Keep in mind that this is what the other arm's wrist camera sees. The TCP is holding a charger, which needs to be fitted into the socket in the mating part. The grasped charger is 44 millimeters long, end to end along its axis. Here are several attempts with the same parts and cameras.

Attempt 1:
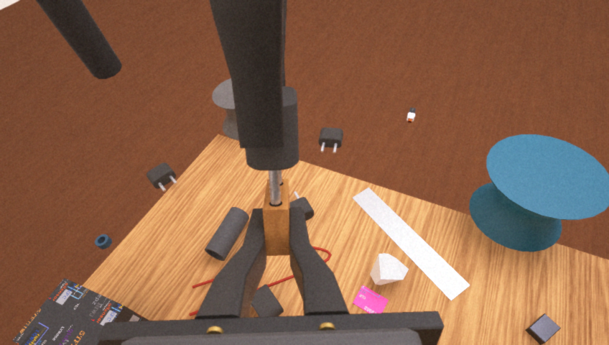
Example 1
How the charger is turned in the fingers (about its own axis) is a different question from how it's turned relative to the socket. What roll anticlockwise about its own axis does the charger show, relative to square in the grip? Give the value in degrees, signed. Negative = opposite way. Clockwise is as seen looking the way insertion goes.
0

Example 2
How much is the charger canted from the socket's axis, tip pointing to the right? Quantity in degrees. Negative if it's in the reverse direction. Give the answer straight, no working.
0
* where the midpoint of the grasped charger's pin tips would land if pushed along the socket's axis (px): [276, 192]
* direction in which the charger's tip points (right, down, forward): [0.03, 0.90, 0.44]

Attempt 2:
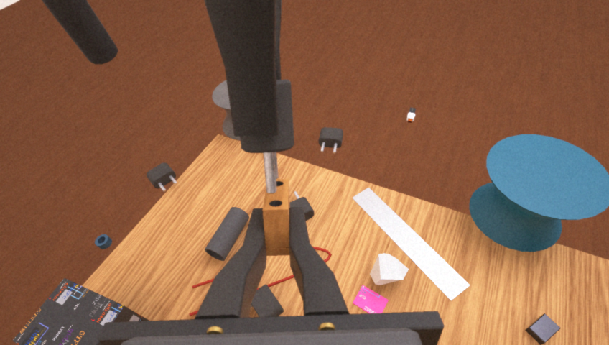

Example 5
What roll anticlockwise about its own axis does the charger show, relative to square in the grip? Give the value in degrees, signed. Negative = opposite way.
1

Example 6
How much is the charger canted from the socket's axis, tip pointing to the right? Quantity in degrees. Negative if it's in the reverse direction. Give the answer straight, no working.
1
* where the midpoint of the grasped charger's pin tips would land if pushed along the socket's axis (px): [273, 194]
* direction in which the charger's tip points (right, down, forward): [0.05, 0.95, 0.31]

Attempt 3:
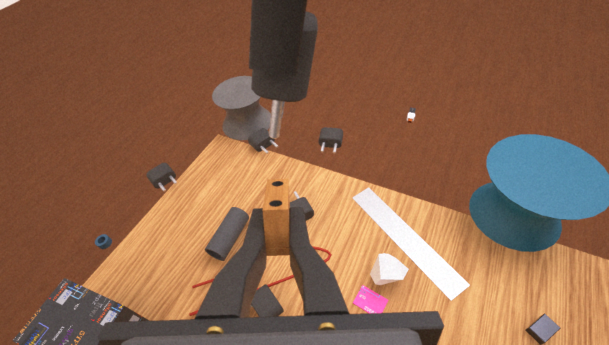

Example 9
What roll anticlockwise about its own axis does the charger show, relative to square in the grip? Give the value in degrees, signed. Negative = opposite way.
0

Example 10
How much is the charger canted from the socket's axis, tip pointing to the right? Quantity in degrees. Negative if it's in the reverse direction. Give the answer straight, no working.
-9
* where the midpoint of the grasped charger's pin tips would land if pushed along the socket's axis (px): [279, 185]
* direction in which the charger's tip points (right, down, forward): [-0.14, 0.81, 0.57]

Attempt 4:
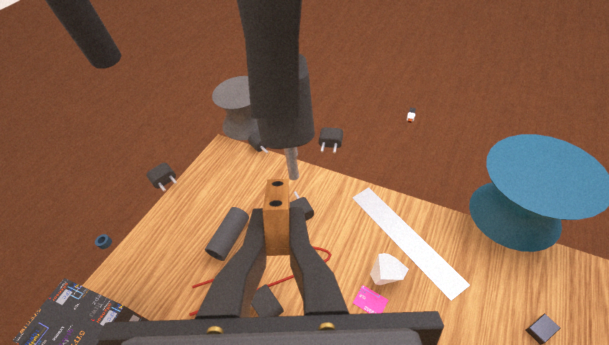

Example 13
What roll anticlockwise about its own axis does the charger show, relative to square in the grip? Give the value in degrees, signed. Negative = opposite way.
0

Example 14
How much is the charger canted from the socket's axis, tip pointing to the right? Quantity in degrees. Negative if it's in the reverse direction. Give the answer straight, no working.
6
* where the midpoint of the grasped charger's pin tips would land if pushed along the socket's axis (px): [294, 189]
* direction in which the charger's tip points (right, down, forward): [0.12, 0.82, 0.56]

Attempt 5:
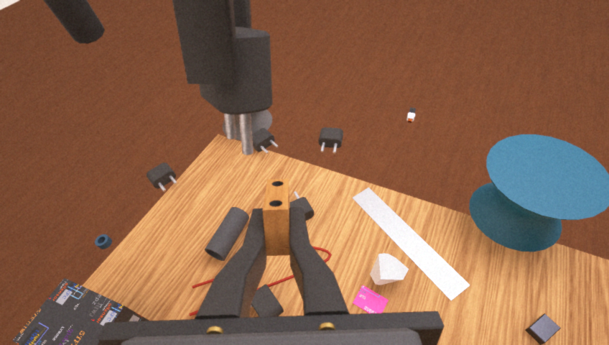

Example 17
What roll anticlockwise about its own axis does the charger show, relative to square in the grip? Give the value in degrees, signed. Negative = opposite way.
29

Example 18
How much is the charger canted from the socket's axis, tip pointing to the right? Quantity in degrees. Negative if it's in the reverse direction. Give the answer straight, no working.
-1
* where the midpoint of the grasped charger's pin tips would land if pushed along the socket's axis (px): [245, 194]
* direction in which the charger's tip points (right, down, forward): [0.00, 0.87, 0.48]

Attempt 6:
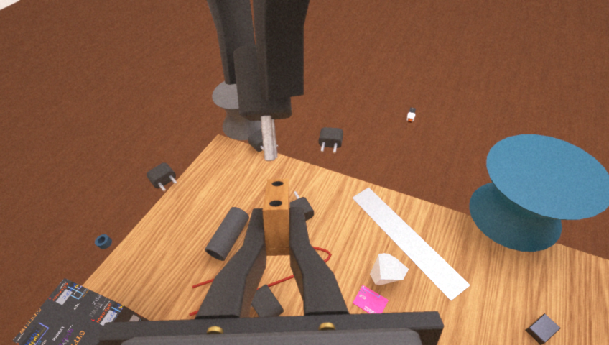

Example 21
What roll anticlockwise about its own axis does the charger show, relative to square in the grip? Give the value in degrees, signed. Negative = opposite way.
-28

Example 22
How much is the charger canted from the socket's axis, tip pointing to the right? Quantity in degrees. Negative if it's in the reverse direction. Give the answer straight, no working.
1
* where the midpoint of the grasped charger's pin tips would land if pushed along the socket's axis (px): [273, 190]
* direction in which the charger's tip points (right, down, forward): [0.08, 0.99, 0.12]

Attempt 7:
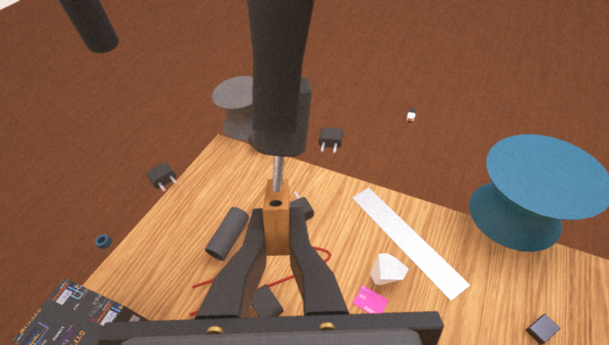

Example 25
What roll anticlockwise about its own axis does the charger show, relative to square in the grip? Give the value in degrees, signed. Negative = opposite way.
0

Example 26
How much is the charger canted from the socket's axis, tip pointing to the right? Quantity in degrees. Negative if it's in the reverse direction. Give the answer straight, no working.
-7
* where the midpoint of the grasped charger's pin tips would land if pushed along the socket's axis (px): [278, 189]
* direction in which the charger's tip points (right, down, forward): [-0.09, 0.90, 0.43]

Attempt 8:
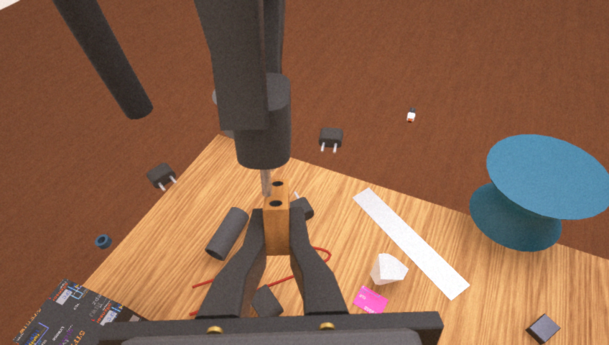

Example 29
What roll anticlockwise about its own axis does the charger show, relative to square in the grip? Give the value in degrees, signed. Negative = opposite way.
3
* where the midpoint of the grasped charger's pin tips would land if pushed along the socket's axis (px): [269, 189]
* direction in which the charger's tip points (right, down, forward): [0.01, 0.80, 0.60]
